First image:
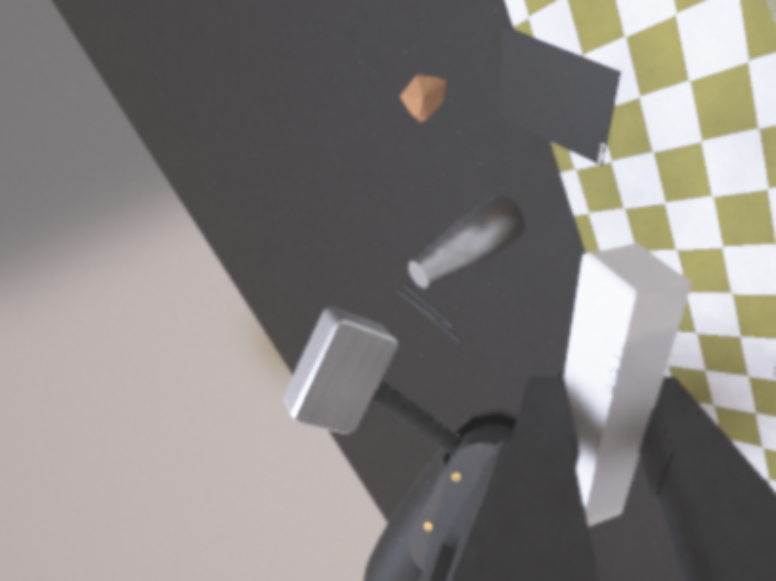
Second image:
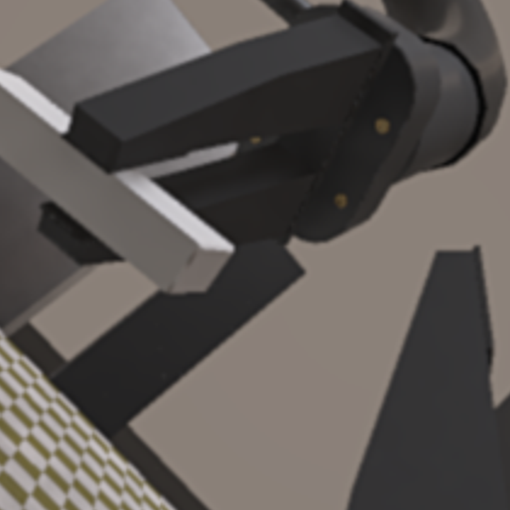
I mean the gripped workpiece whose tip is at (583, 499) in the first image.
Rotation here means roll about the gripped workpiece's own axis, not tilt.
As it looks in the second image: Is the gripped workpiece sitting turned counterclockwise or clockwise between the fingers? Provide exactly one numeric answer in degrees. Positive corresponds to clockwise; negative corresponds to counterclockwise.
23
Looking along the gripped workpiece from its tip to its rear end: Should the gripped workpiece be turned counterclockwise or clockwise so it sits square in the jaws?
Counterclockwise
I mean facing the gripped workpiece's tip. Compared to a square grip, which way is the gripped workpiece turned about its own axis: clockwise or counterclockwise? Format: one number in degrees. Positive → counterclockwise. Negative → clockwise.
-23
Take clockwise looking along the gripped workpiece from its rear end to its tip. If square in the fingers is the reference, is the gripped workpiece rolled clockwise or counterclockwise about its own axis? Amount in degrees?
Counterclockwise, 23°
